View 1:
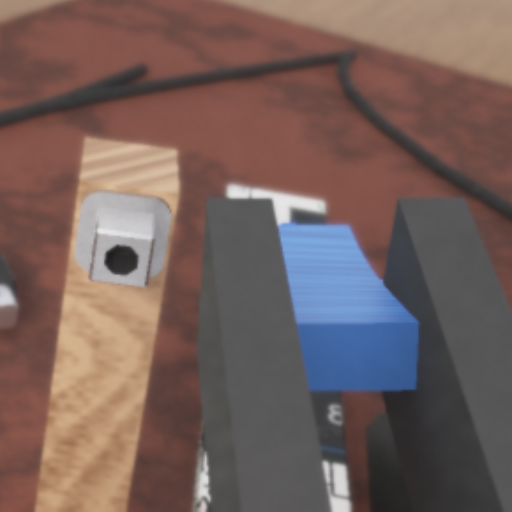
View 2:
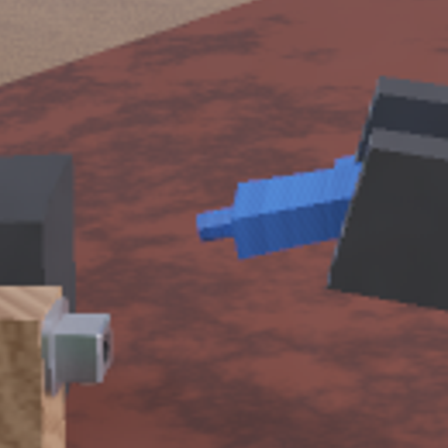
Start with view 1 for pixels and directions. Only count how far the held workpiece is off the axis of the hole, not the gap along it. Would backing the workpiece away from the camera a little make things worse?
No

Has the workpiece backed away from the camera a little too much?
No

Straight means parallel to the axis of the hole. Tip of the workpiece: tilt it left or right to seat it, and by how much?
Right by 3°

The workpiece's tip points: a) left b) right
a

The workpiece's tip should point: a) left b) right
b

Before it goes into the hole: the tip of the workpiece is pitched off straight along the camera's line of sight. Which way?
Away from the lens

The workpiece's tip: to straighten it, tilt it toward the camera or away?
Toward, by 10°.

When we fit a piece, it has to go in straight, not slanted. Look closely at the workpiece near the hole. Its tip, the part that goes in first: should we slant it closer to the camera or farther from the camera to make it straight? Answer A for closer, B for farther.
A

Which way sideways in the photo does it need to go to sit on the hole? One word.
left

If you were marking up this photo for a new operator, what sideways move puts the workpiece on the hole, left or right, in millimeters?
Left, 19.0 mm
